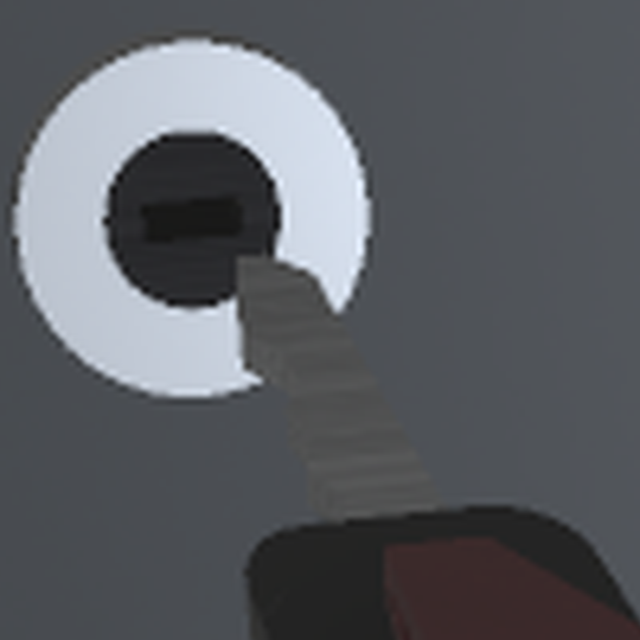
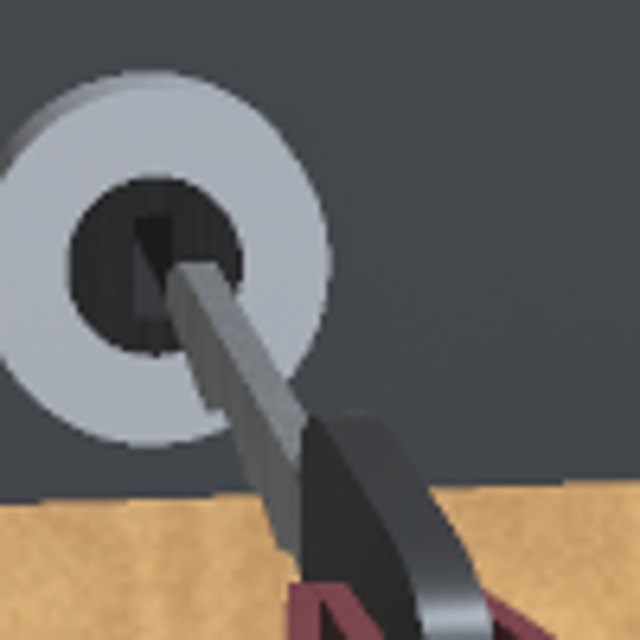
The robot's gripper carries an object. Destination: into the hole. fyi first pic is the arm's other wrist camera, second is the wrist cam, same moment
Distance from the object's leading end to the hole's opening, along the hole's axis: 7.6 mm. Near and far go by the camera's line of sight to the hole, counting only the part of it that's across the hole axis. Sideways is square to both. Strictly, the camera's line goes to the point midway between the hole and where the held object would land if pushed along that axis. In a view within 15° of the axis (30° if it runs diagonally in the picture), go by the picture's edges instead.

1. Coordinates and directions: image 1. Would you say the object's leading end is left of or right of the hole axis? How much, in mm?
Right, 2.1 mm
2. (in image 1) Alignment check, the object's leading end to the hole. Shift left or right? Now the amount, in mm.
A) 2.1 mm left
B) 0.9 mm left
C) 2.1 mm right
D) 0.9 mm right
A
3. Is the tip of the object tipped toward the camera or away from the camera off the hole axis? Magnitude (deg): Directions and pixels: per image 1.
Toward, 1 deg
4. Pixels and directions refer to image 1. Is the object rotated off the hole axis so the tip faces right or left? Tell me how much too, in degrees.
0 deg
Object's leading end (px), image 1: (254, 273)
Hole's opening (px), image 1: (192, 219)
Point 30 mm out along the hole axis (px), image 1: (320, 476)
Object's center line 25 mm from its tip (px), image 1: (374, 504)
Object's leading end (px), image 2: (184, 289)
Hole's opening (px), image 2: (154, 266)
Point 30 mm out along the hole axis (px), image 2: (290, 526)
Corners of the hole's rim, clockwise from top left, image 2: (134, 216), (173, 214), (175, 316), (135, 317)
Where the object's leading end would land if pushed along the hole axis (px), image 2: (154, 233)
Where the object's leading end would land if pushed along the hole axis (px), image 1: (224, 216)
